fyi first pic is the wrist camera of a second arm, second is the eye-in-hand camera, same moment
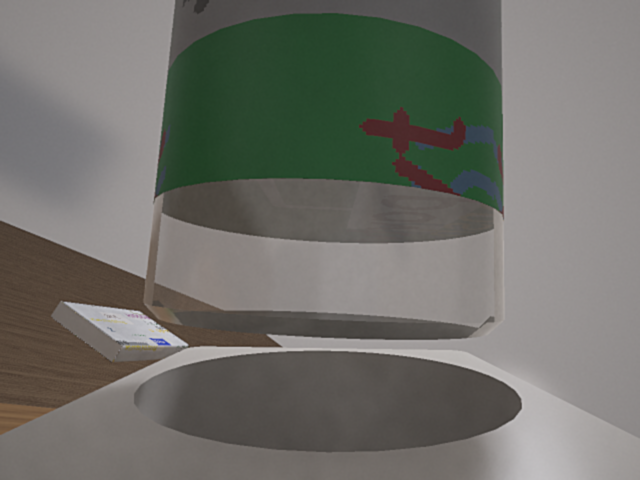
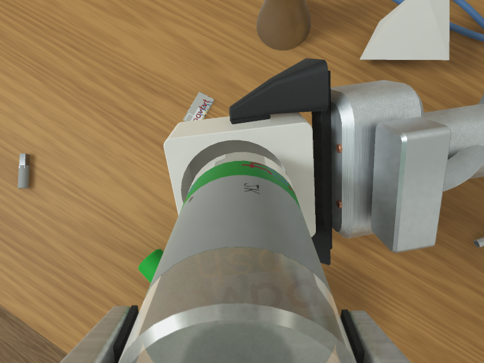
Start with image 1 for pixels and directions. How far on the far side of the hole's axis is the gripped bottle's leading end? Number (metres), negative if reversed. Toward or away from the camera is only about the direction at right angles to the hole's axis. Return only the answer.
-0.0032
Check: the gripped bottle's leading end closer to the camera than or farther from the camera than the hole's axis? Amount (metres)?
0.0032 m closer
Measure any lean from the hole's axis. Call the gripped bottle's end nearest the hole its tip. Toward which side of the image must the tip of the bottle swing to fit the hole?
Right
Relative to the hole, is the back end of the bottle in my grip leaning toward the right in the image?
Yes
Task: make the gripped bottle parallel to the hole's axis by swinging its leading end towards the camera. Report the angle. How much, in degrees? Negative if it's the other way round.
-1
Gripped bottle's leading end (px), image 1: (323, 320)
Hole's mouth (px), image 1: (327, 379)
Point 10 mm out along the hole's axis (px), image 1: (328, 319)
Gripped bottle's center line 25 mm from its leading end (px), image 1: (330, 173)
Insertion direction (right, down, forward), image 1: [-0.01, 0.99, -0.11]
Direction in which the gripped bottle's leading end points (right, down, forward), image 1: [-0.05, 0.99, -0.13]
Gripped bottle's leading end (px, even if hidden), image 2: (241, 201)
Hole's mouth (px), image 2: (235, 192)
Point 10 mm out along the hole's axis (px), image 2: (235, 200)
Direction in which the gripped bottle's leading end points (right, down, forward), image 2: [0.01, -0.36, 0.93]
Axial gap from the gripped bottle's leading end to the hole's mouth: 0.0102 m
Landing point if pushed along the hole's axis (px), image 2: (241, 193)
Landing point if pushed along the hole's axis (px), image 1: (322, 384)
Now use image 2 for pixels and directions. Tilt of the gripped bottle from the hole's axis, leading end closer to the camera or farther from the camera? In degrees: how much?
2° farther
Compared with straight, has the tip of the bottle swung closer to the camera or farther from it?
farther
